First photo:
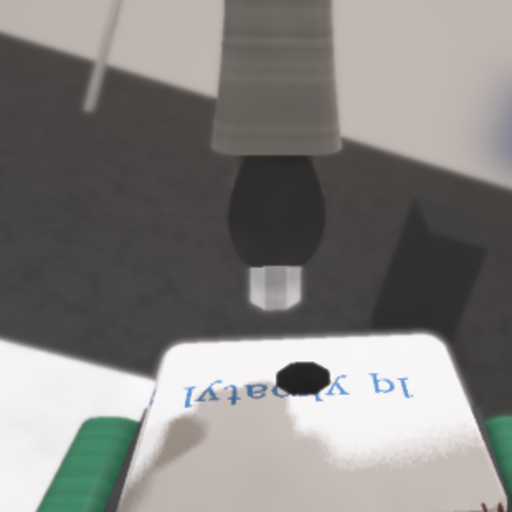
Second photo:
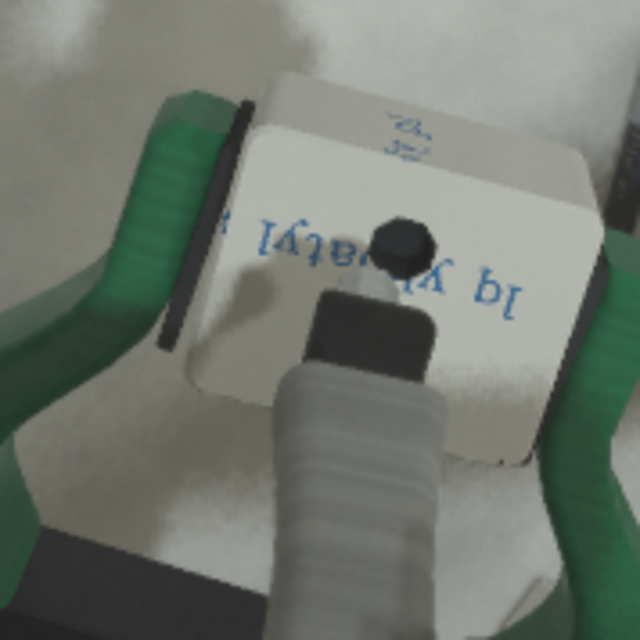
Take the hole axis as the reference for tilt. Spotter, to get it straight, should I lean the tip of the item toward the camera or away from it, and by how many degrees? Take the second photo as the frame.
Away from the camera, 3°
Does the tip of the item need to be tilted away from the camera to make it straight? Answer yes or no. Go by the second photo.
yes
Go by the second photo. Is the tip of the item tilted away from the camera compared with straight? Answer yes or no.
no
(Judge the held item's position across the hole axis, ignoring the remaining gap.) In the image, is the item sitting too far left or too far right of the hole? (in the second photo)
Left
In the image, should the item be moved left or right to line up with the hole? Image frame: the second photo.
Right
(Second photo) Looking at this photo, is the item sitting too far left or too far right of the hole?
It's sitting too far left.
